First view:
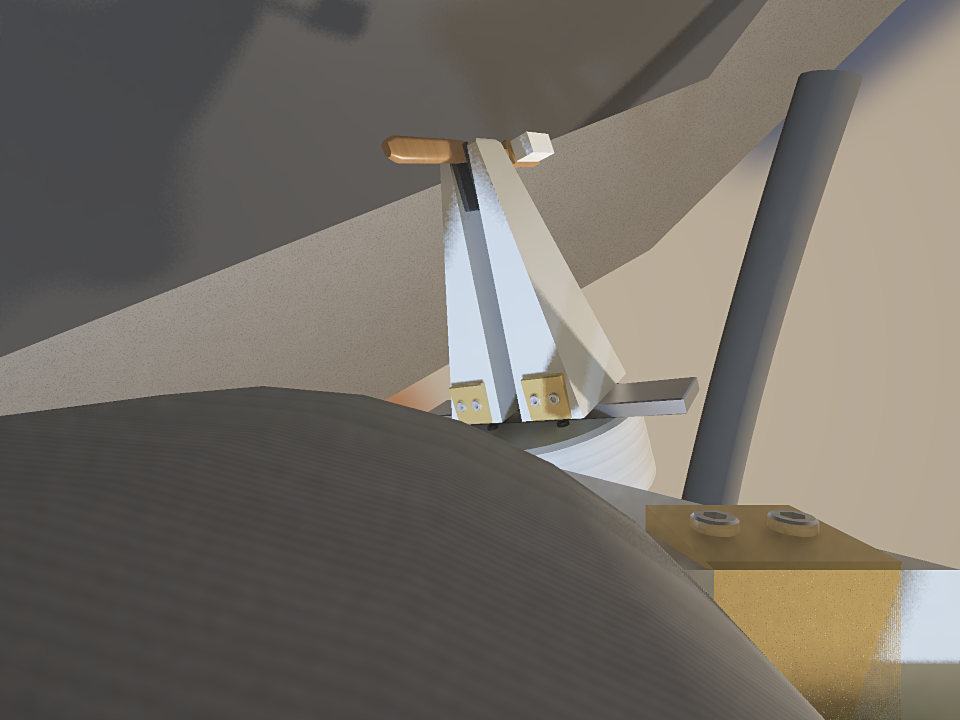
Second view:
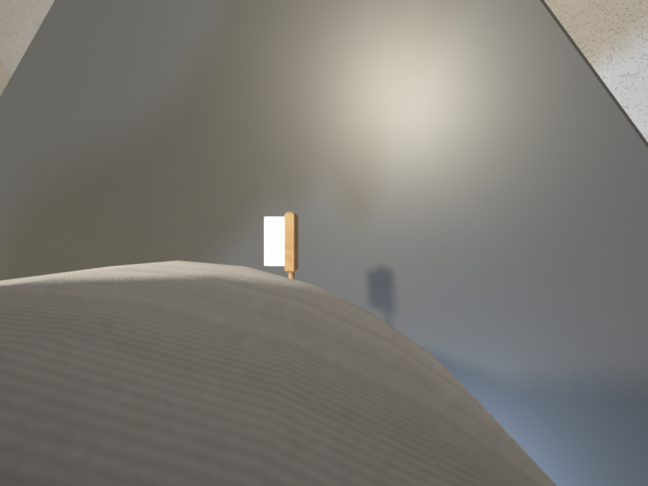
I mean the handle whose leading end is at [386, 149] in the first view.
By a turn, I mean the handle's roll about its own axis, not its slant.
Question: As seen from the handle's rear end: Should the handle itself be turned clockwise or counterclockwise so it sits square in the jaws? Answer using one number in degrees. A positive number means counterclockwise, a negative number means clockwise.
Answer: 4.6

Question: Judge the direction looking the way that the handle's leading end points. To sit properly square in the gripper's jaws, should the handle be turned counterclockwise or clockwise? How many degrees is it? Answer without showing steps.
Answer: Counterclockwise, 4.6°
